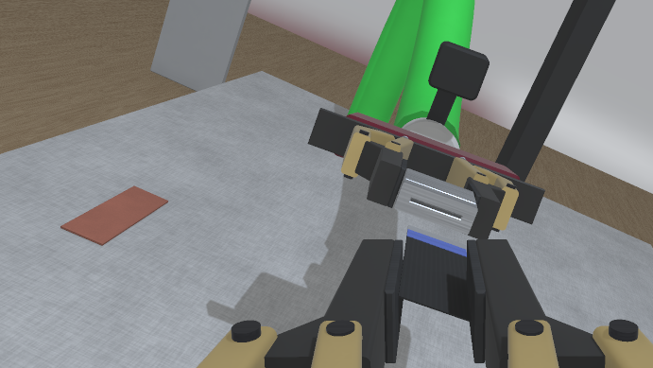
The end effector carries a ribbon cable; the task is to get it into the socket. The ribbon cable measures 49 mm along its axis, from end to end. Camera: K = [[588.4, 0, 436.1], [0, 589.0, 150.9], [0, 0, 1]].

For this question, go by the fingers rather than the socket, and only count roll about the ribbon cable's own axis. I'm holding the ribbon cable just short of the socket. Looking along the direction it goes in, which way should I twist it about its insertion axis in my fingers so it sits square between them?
Counterclockwise

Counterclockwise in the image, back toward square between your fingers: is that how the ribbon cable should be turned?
Yes

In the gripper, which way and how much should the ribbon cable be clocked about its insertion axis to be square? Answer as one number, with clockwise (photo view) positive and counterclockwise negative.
-20°
